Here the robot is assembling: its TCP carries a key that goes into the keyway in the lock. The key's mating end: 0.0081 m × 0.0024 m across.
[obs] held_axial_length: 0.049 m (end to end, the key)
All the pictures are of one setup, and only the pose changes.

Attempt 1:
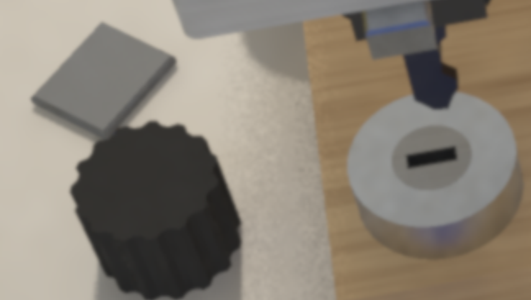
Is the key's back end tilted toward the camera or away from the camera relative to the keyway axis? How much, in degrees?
0 degrees
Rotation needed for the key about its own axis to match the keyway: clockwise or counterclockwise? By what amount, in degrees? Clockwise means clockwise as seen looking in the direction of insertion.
counterclockwise, 7 degrees
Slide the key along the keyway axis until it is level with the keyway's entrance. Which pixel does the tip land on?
(456, 162)

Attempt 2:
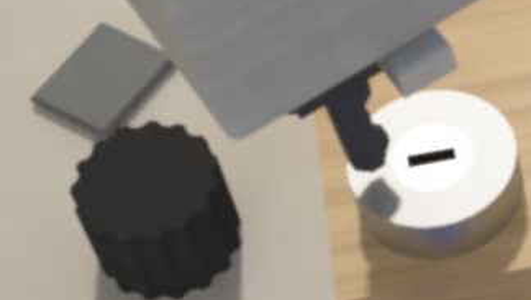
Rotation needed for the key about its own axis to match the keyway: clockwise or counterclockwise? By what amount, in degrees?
clockwise, 24 degrees
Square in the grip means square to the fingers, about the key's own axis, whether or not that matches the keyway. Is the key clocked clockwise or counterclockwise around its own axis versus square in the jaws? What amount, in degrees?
0 degrees
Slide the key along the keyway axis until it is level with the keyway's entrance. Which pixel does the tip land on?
(378, 173)

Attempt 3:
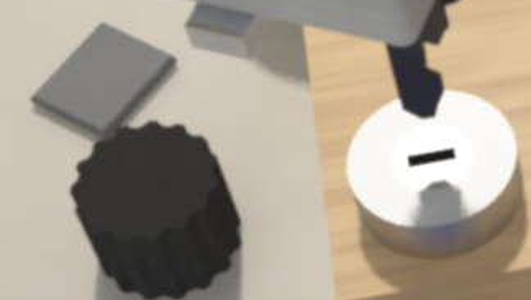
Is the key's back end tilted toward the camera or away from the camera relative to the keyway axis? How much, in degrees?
away, 10 degrees
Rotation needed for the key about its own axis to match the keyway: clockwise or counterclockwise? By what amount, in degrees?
counterclockwise, 1 degree
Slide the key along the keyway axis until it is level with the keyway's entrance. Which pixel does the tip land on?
(437, 148)

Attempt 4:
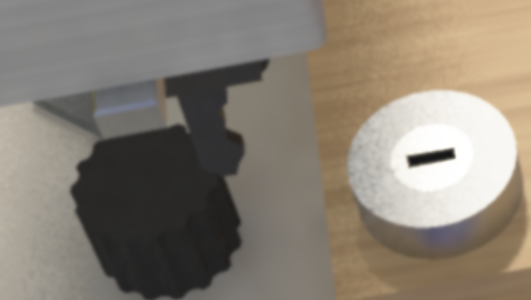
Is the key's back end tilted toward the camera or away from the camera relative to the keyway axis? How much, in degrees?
away, 2 degrees
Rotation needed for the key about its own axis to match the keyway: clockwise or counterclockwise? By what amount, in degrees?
counterclockwise, 3 degrees
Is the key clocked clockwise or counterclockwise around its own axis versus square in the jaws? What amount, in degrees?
clockwise, 3 degrees
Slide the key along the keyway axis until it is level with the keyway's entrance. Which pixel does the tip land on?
(241, 200)

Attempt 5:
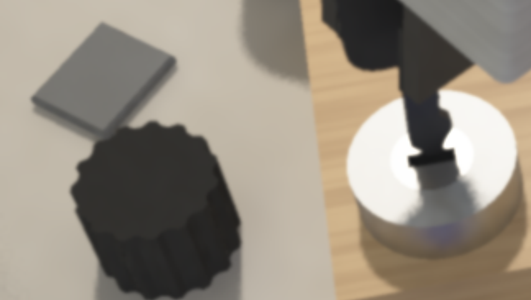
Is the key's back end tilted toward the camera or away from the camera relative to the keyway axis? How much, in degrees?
away, 3 degrees
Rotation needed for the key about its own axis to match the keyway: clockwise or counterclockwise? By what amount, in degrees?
clockwise, 8 degrees
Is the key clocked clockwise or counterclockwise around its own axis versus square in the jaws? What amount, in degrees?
clockwise, 29 degrees
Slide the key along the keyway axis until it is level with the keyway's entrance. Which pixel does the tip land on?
(433, 150)

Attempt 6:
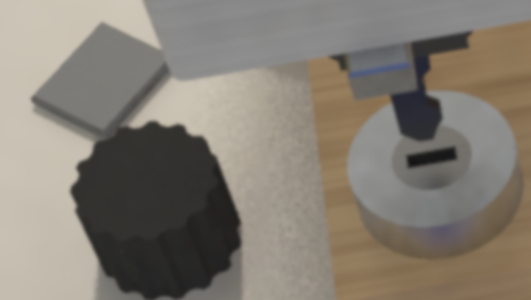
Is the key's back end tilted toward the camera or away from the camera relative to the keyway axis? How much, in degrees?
0 degrees
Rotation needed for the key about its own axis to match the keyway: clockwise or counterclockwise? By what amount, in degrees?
0 degrees
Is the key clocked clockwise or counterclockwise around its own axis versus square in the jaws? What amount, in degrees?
0 degrees
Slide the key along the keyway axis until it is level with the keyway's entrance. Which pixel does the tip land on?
(431, 157)
